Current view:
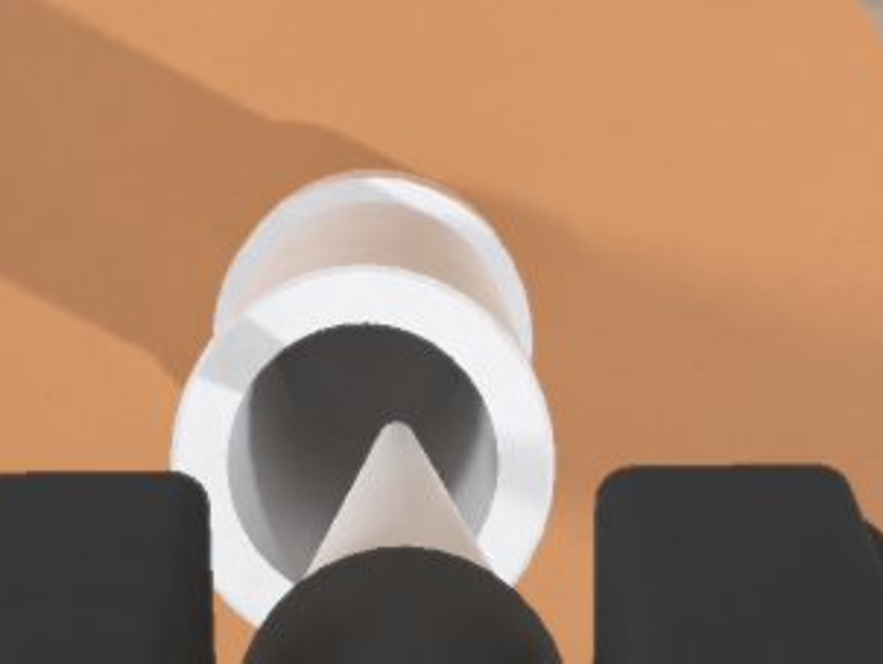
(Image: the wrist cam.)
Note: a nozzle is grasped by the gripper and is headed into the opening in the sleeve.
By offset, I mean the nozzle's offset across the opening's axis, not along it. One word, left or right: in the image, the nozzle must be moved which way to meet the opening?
left
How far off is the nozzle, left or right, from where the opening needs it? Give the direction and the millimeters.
2.1 mm right
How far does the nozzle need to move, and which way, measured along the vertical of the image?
1.4 mm toward the bottom
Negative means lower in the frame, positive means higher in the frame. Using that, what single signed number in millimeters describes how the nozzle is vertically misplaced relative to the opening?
+1.4 mm
